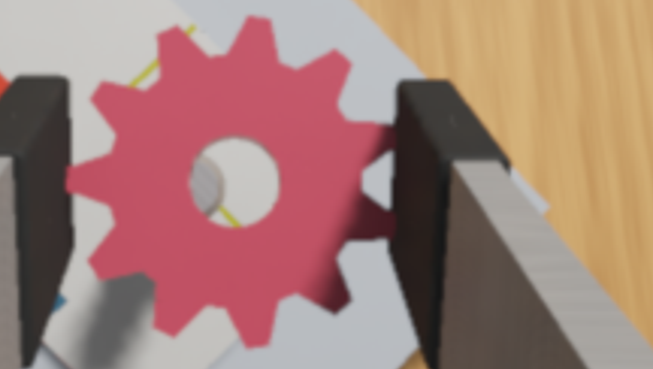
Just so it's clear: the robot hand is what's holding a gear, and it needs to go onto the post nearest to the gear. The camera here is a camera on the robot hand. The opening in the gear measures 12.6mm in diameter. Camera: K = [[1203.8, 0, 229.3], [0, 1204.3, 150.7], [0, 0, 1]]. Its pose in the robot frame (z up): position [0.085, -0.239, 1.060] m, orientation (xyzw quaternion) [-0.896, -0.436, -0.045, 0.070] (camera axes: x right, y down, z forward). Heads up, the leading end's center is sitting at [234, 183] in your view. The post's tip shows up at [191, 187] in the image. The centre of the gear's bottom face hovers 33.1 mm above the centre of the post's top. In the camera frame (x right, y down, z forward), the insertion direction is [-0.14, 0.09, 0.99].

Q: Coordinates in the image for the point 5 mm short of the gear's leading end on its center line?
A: [234, 181]
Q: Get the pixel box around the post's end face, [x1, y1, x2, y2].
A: [165, 160, 218, 213]
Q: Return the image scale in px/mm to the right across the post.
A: 5.8
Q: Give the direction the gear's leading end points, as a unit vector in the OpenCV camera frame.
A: [0.00, 0.08, 1.00]
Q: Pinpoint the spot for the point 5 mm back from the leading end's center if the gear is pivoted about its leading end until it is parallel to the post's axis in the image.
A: [239, 181]
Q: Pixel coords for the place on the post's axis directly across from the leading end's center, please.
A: [217, 173]
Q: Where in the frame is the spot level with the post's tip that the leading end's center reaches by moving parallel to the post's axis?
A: [206, 195]
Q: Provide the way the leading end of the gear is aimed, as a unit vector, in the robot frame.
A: [0.08, 0.12, -0.99]
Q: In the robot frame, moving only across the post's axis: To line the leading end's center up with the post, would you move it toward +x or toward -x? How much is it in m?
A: 0.0026 m -x
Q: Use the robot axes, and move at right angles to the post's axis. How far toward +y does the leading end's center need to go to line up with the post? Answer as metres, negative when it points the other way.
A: -0.0011
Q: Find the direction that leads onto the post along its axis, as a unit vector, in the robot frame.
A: [0.00, 0.00, -1.00]
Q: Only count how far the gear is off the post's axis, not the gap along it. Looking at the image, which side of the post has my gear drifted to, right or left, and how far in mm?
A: Right, 2.5 mm
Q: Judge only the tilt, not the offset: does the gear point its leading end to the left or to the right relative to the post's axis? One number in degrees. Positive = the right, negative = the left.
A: 8.2
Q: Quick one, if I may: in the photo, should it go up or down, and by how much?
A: Up, 1.3 mm
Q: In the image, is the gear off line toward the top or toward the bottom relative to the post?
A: Toward the bottom
